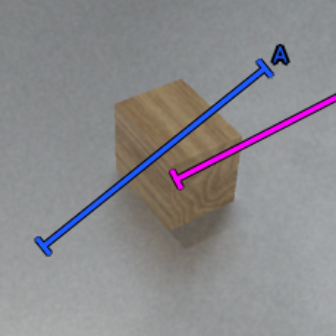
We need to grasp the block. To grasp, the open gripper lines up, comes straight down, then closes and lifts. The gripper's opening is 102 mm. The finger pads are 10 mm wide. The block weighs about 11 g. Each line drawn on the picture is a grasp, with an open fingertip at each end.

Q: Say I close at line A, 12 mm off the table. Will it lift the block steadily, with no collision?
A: Yes.
